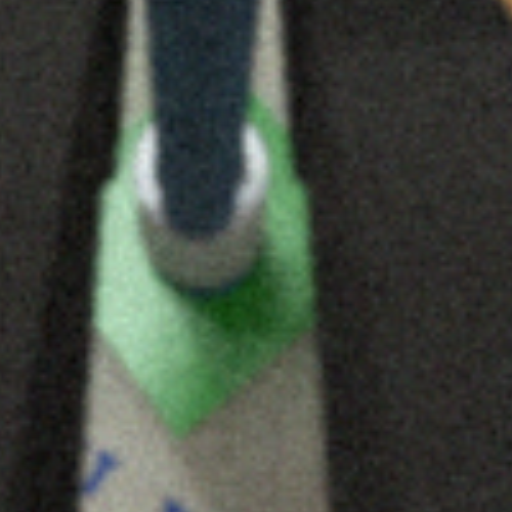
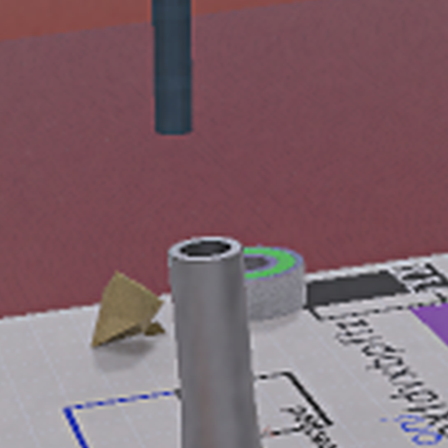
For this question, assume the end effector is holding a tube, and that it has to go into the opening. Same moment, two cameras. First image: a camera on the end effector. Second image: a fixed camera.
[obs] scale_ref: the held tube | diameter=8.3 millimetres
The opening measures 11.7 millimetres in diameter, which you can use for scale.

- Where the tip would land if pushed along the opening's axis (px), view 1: (199, 224)

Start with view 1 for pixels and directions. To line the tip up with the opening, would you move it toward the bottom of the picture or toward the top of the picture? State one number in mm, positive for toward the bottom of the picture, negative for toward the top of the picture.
-6

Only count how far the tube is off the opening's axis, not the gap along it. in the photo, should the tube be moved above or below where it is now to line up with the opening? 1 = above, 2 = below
1
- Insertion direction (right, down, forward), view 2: [0.10, 0.96, 0.24]
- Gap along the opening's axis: 28 mm
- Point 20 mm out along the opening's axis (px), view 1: (200, 147)
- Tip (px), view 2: (174, 131)
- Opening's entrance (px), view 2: (205, 248)

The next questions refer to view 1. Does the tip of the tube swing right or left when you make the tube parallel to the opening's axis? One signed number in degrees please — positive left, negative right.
0
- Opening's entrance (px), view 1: (201, 169)
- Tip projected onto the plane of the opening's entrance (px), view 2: (184, 256)
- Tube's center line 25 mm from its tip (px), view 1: (199, 148)

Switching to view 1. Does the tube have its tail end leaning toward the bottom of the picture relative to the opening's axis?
No

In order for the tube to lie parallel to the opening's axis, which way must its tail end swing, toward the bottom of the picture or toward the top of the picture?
Down
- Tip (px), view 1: (198, 199)
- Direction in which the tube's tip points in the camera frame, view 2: [0.04, 0.98, 0.20]
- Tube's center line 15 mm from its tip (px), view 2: (172, 62)
